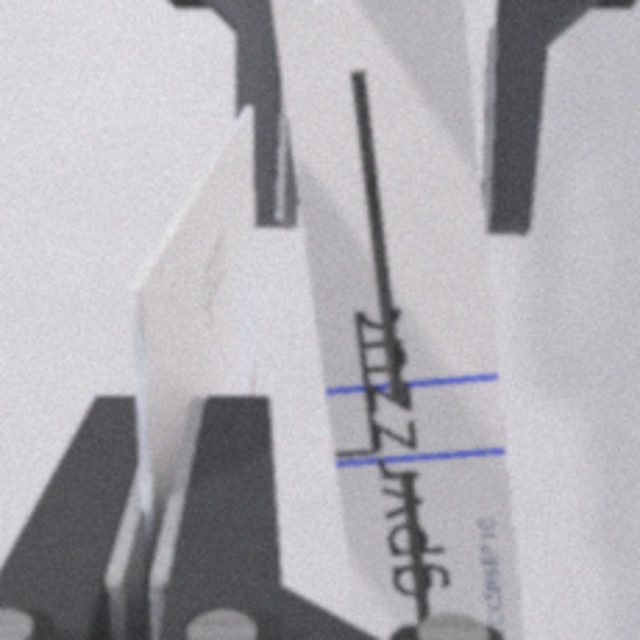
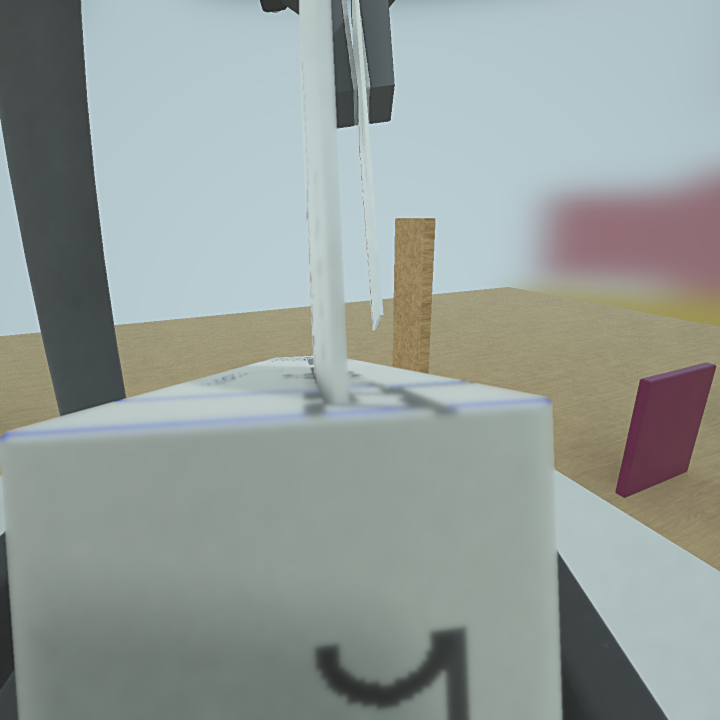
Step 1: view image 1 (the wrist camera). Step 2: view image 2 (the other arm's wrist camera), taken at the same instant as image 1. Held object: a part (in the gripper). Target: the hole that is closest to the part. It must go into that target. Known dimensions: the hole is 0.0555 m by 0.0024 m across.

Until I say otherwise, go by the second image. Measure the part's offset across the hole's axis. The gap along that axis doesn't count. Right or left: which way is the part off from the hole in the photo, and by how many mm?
Right, 19.2 mm
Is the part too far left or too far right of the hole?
right
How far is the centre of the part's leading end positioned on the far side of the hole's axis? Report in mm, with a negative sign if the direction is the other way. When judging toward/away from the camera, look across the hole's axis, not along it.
2.8
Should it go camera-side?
Yes.
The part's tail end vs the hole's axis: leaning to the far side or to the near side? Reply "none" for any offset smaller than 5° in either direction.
none
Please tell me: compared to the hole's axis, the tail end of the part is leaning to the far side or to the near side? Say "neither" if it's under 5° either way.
neither
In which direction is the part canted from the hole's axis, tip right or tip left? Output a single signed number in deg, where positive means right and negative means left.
2
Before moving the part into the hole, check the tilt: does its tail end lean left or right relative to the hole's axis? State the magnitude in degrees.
Left, 2°
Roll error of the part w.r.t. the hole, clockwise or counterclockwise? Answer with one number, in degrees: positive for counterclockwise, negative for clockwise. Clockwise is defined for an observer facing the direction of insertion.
-8
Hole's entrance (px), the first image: [378, 243]
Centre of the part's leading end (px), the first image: [252, 278]
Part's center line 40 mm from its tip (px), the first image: [219, 377]
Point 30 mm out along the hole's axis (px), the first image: [371, 299]
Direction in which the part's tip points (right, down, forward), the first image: [0.08, -0.31, 0.95]
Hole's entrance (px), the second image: [311, 361]
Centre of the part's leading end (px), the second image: [376, 324]
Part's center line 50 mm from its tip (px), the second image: [363, 153]
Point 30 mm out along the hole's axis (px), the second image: [306, 255]
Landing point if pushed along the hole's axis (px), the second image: [378, 358]
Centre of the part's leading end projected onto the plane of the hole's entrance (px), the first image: [260, 261]
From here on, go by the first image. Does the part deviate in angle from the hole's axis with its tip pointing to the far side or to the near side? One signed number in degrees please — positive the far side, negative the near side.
-1
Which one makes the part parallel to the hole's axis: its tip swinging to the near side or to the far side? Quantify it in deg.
Far side, 1°
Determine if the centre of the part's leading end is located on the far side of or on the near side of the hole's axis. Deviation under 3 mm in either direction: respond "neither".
Far side
